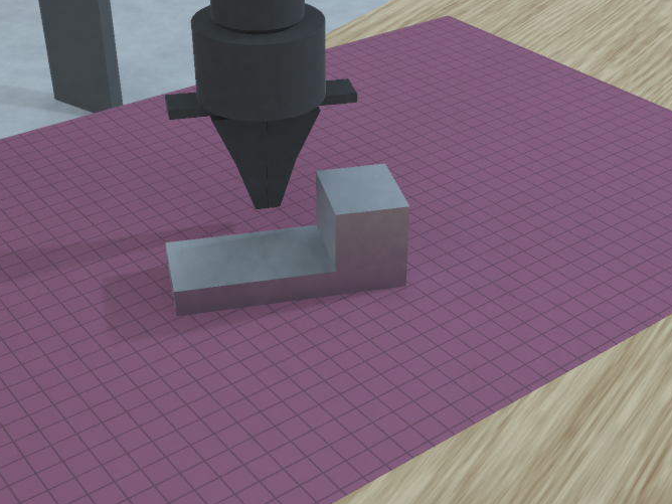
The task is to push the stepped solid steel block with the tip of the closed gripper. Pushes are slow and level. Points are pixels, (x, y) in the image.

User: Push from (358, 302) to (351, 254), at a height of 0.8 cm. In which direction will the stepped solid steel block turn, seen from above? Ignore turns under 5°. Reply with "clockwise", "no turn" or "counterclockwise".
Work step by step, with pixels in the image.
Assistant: In the image, it goes mostly up.
The center of mass is at (316, 244). Projected to the push's height, it's at (316, 258).
The push's line passes right of the center of mass.
Pushing up, right of the center of mass, turns it counterclockwise.
Answer: counterclockwise
